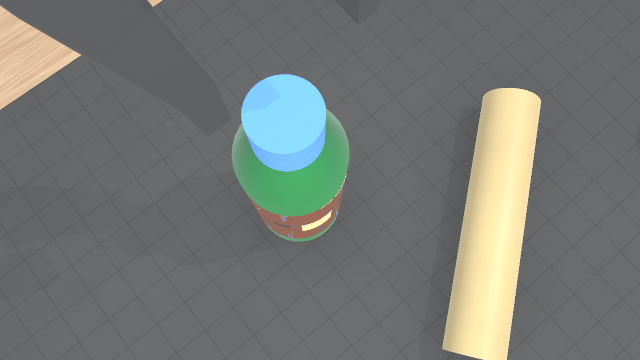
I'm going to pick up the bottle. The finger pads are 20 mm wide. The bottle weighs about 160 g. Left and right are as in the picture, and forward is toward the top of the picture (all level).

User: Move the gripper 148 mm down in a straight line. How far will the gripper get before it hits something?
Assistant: About 76 mm
